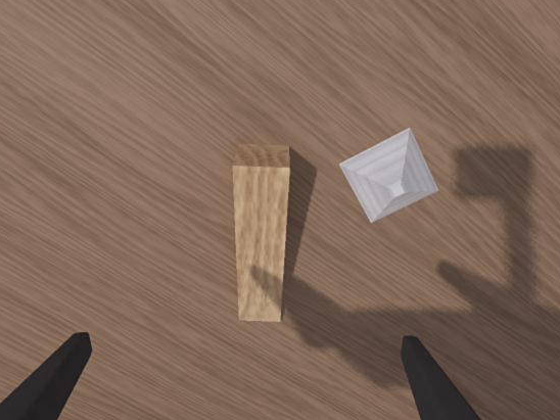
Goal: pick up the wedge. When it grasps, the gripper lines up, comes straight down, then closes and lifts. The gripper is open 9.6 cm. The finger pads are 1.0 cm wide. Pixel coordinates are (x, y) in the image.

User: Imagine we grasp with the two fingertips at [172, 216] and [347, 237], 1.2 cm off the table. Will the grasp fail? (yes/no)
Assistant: no
